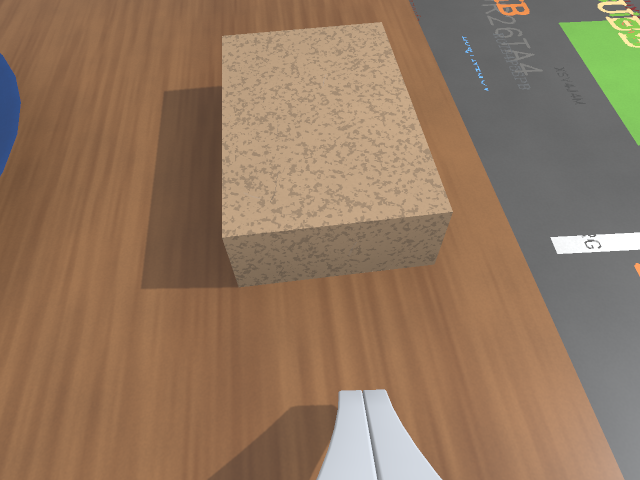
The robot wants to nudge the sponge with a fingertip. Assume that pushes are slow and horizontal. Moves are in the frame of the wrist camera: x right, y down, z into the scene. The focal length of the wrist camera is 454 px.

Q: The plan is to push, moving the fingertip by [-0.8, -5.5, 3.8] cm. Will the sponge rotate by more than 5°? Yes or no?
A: No

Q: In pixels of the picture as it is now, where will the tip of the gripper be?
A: [329, 208]

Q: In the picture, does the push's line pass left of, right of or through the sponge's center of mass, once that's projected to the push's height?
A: Through it

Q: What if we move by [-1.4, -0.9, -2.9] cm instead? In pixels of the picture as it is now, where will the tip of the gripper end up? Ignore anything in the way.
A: [308, 400]
